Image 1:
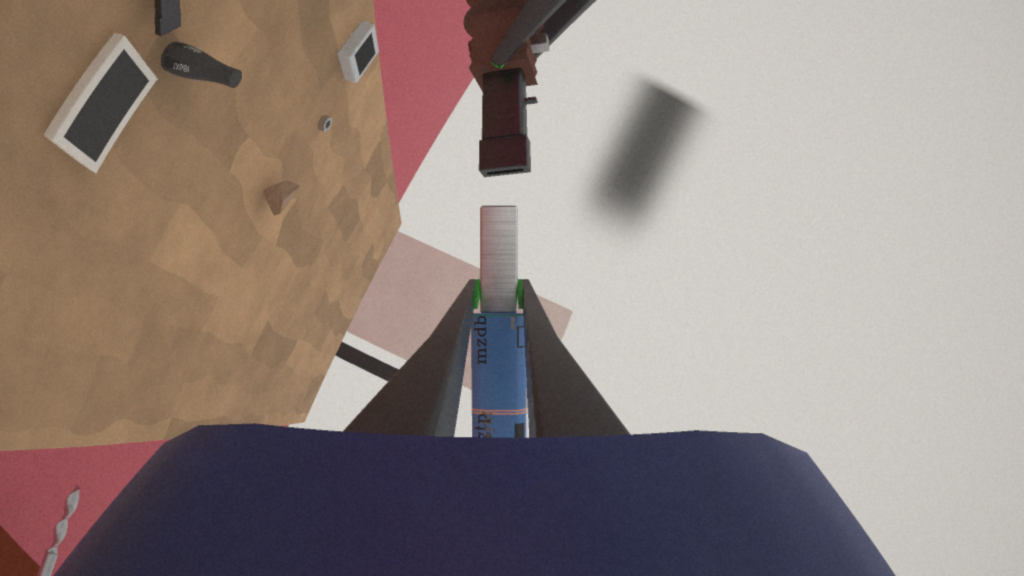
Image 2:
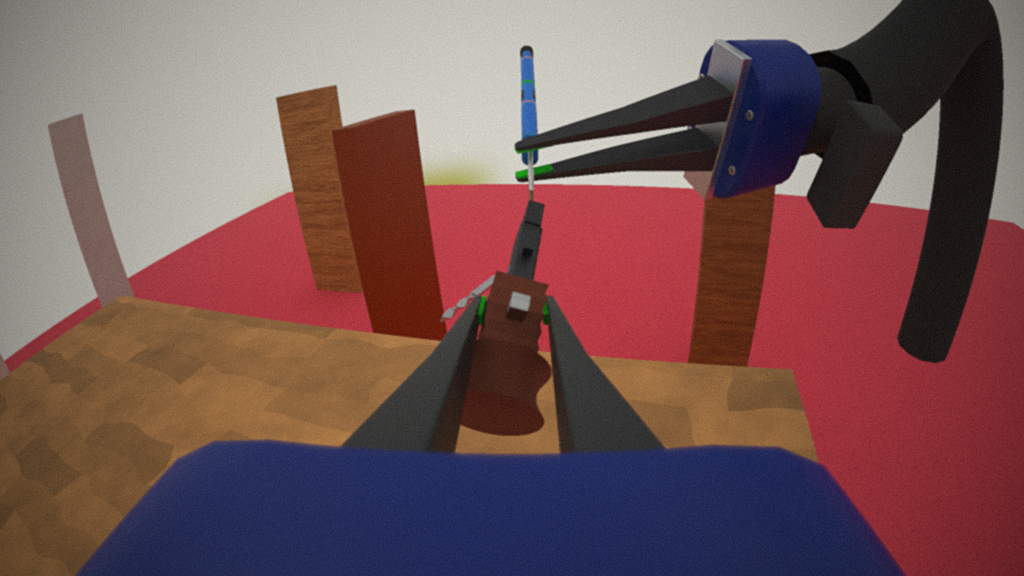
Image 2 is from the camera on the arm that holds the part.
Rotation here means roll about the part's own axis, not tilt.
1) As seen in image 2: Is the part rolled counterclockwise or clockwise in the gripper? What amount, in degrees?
clockwise, 14°
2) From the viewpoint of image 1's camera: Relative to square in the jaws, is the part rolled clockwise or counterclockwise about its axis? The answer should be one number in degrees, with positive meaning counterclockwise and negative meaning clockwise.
+14
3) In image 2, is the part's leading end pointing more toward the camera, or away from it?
away
